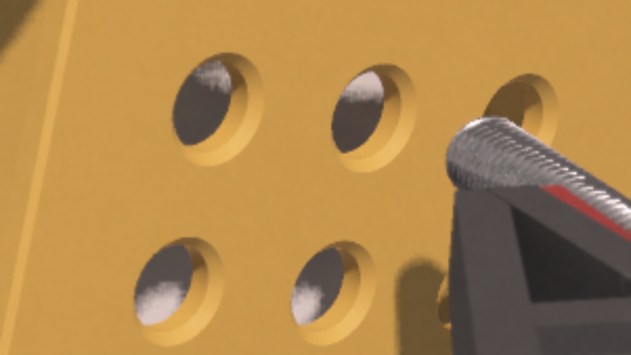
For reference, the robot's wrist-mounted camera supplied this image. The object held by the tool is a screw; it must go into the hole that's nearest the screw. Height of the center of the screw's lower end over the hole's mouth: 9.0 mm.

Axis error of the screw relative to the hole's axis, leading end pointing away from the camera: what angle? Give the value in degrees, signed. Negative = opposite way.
21

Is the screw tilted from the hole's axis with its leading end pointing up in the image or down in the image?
up

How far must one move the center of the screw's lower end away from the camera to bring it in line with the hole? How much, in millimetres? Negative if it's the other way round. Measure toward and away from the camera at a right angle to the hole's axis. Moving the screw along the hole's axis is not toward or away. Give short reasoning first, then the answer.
Leading end at (484, 155), hole at (374, 118)
Gap along the axis ≈ 9.0 mm
Pushed straight in, it lands at (374, 118)
Its miss has a component of 0.1 px away from the camera
Scale that way ≈ 11.69 px/mm
Offset = 0.1 / 11.69 = 0.0 mm
Answer: 0.0

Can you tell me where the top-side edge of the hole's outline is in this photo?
(390, 75)

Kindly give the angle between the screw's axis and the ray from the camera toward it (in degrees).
29

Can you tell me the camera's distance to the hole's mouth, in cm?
15.1 cm
